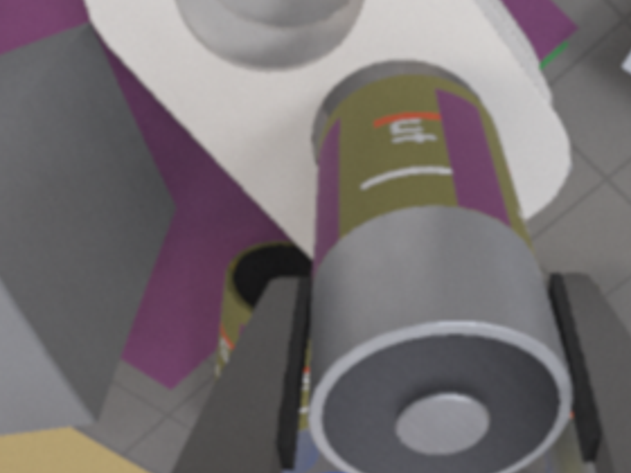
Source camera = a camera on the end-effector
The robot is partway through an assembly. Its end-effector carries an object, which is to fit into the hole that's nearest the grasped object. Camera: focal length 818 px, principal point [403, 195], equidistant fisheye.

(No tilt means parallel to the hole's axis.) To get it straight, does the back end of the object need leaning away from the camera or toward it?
Toward the camera
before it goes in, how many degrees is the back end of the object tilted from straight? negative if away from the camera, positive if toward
-2°
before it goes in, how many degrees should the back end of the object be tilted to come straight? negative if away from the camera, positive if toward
+2°
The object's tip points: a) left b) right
a
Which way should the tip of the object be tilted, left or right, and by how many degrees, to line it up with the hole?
Right, 3 degrees
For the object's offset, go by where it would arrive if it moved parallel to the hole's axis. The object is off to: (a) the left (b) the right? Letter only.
b
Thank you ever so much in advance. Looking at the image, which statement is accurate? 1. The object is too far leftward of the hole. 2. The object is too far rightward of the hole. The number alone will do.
2
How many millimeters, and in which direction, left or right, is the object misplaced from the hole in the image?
1 mm, right
